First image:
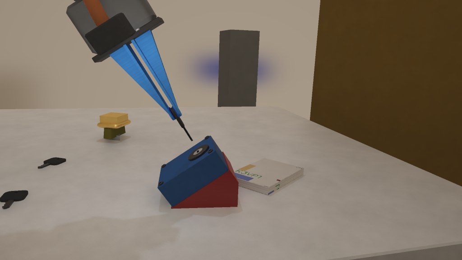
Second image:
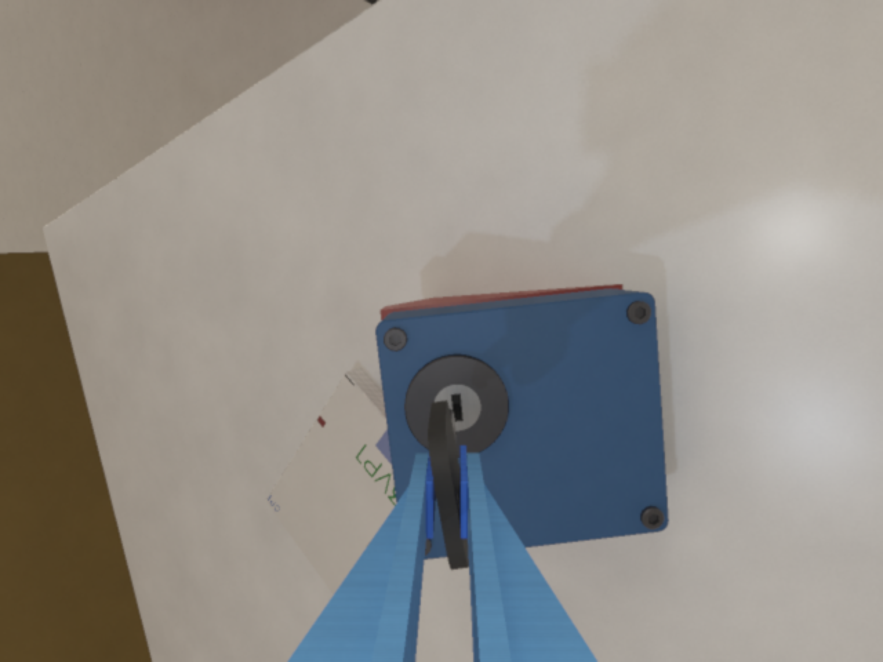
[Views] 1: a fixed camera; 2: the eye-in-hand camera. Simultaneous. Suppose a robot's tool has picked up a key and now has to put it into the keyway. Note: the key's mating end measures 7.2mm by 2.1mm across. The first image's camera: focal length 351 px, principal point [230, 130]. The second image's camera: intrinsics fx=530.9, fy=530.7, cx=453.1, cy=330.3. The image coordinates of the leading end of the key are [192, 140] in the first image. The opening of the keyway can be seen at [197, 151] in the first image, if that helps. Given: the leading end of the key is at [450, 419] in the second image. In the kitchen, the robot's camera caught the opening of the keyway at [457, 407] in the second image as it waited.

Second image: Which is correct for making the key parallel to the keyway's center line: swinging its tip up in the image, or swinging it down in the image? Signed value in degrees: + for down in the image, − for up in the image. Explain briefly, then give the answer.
Tip at [450, 419]
30 mm back along its center line: [449, 471]
If it were straight, that would be at [454, 462]
The difference has a component of 9.6 px down in the image
At about 4.97 px/mm, that's 9.6 / 4.97 = 1.9 mm
Its tail end leans asin(1.9 / 30) = 4° that way, so its tip points up in the image
Final answer: 4

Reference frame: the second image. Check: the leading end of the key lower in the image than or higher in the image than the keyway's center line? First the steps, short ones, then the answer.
Tip at [450, 419], keyway at [457, 407]
Gap along the axis ≈ 15.2 mm
Pushed straight in, it lands at [448, 404]
Its miss has a component of 3.7 px up in the image
Scale that way ≈ 3.51 px/mm
Offset = 3.7 / 3.51 = 1.1 mm
Final answer: higher

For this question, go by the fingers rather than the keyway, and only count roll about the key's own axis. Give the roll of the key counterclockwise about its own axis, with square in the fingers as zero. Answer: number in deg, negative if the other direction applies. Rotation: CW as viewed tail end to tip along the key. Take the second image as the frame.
9

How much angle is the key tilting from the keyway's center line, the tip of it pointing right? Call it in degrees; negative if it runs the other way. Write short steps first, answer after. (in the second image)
Tip at [450, 419]
30 mm back along its center line: [449, 471]
If it were straight, that would be at [454, 462]
The difference has a component of 5.4 px left
At about 5.15 px/mm, that's 5.4 / 5.15 = 1.0 mm
Its tail end leans asin(1.0 / 30) = 2° that way, so its tip points right
Final answer: 2
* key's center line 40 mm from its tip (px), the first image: [174, 112]
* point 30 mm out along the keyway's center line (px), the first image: [183, 131]
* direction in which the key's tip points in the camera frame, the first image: [0.50, 0.84, 0.21]
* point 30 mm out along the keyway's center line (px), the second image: [462, 442]
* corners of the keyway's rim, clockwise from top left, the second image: [450, 394], [460, 393], [463, 420], [453, 421]
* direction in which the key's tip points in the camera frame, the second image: [0.00, -0.18, 0.98]
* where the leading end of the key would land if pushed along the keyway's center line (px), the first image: [199, 150]

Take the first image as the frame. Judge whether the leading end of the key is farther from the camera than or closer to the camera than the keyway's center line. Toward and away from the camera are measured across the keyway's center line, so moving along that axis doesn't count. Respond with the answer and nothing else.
closer
